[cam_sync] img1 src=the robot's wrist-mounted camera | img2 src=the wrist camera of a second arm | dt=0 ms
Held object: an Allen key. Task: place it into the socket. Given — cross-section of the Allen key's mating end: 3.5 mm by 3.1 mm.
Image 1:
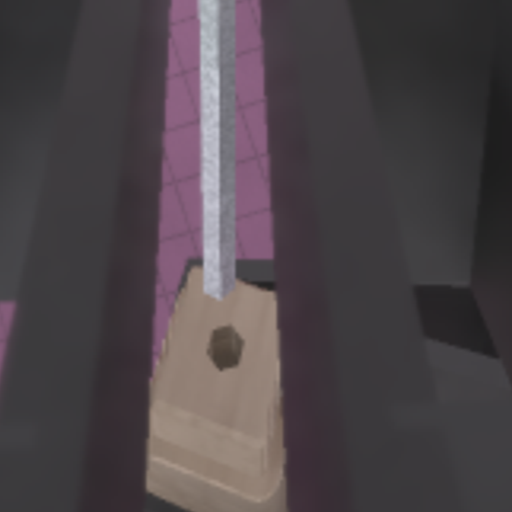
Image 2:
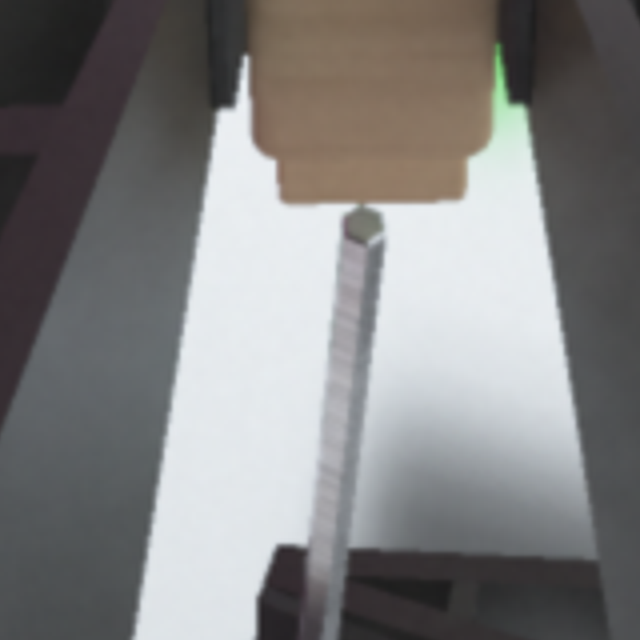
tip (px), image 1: (219, 281)
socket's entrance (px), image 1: (225, 347)
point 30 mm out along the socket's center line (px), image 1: (226, 135)
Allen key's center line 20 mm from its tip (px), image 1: (217, 117)
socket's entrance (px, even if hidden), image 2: (372, 136)
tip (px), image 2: (364, 222)
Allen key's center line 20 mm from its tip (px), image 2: (343, 411)
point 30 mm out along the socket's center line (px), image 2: (372, 444)
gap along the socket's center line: 0.009 m
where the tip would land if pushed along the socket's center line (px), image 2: (364, 126)
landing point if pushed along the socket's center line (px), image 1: (219, 337)
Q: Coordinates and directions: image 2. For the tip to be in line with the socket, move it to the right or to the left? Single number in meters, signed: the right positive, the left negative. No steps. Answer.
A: 0.001
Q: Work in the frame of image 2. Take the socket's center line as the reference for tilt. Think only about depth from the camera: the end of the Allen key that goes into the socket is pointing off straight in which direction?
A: Toward the camera
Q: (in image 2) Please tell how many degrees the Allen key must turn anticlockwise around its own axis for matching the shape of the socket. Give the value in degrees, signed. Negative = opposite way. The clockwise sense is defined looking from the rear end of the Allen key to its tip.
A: -22.4
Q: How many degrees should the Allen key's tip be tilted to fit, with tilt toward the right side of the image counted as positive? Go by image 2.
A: -4.9°
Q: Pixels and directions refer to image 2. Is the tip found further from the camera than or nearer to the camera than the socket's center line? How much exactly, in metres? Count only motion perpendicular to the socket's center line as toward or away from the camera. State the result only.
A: 0.001 m further
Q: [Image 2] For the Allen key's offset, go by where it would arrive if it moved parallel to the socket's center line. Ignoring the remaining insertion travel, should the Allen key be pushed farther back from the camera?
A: No.
